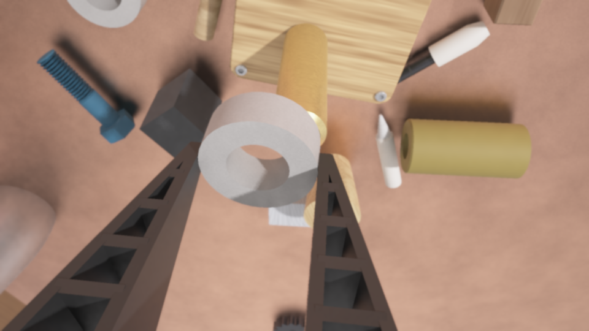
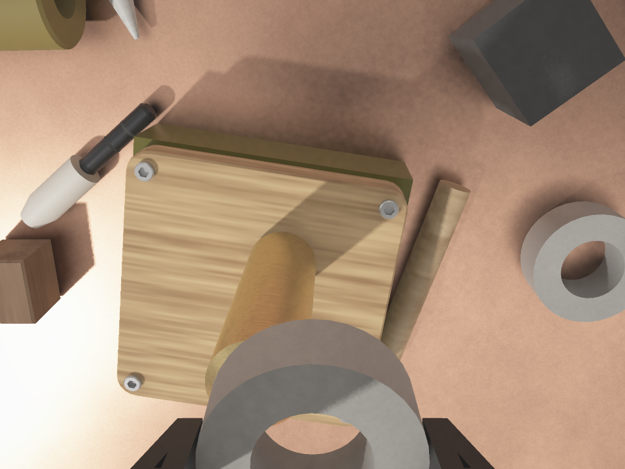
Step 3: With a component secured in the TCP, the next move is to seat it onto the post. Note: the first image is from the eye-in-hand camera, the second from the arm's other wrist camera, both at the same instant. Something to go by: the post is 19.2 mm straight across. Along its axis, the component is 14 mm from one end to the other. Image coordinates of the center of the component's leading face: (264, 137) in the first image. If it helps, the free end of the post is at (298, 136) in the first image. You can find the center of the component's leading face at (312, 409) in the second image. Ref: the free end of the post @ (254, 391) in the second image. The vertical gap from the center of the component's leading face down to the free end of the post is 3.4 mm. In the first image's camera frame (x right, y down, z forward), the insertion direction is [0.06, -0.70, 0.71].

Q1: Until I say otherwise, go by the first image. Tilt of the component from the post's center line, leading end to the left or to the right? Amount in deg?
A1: 2° right
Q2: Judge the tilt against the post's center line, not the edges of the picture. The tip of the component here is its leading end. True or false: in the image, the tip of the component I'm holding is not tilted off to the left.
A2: True
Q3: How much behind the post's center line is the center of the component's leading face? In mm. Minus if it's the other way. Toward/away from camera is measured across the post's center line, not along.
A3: -0.4
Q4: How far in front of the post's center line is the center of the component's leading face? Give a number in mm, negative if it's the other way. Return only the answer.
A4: 0.4
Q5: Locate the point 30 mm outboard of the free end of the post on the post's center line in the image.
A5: (292, 204)
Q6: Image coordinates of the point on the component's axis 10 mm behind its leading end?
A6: (259, 158)
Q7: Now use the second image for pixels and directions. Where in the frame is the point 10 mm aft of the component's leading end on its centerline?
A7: (312, 446)
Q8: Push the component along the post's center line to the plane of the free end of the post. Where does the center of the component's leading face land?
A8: (313, 398)
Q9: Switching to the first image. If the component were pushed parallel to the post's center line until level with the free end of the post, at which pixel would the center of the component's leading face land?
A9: (265, 131)
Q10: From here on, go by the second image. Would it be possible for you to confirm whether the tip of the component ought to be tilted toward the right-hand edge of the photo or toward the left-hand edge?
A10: It ought to be tilted toward the right-hand edge.
